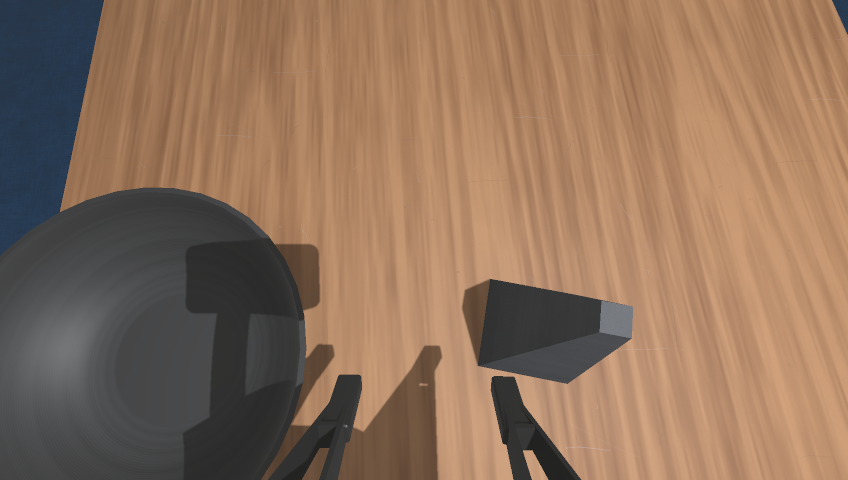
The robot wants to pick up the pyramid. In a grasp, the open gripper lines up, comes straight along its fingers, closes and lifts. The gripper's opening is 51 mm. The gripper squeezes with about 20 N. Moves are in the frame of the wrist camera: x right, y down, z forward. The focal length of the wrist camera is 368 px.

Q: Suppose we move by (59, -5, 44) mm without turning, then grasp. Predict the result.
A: It's held firmly, and lifts cleanly.

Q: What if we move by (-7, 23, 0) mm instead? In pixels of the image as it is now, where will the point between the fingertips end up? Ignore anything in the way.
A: (407, 439)

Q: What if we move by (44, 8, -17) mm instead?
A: (552, 423)

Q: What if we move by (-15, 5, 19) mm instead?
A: (392, 376)

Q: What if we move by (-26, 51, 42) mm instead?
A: (373, 452)
